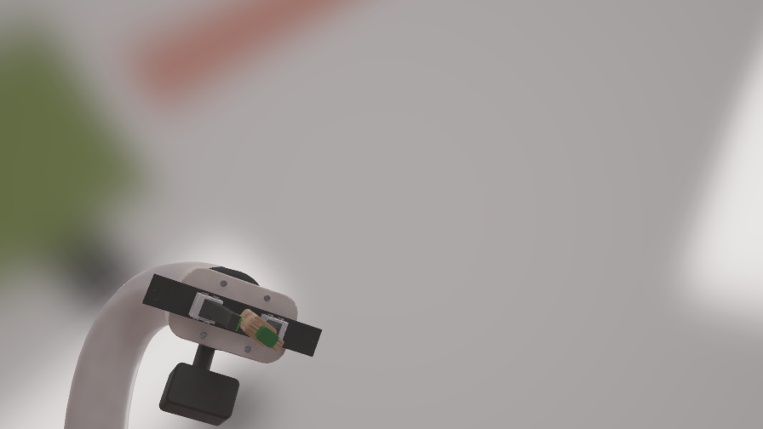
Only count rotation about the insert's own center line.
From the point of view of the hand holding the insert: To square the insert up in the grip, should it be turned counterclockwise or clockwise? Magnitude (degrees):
17.6° clockwise
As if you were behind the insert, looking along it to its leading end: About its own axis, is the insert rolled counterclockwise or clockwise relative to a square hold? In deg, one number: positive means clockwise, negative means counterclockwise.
-17.6
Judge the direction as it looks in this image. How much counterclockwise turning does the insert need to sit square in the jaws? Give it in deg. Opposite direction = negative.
17.6
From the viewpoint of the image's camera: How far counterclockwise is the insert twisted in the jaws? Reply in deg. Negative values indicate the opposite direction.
-17.6
